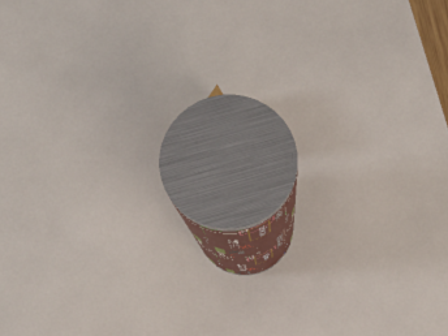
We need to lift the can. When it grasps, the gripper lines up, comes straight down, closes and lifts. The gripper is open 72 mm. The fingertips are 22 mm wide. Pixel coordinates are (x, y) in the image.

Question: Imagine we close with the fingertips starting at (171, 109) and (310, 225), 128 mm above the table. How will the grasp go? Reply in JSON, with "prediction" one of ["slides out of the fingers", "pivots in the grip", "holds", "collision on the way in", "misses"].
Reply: {"prediction": "holds"}
